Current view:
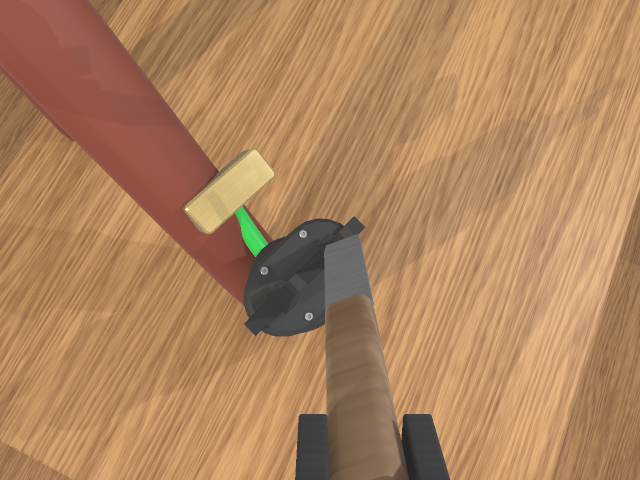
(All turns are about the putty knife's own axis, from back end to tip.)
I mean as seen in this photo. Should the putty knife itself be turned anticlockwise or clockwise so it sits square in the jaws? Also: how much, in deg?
Clockwise, 21°
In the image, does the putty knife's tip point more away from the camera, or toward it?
Away
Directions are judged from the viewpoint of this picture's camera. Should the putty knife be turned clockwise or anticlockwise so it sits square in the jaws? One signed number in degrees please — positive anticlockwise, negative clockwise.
-21
